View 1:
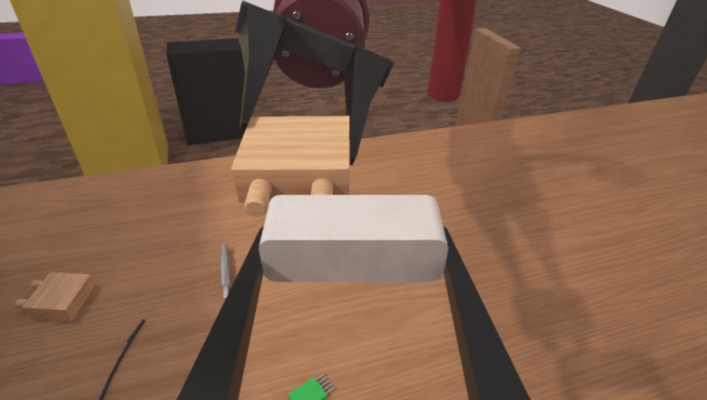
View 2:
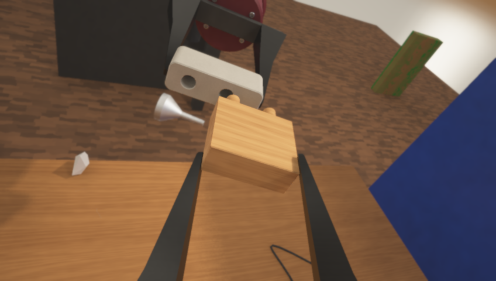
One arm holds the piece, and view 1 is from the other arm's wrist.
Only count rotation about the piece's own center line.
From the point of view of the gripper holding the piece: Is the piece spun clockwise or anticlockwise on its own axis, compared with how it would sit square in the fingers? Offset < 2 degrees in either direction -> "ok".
clockwise
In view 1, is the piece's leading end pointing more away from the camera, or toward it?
toward
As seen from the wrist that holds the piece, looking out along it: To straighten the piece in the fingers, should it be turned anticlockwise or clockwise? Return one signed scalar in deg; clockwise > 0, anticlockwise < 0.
-22
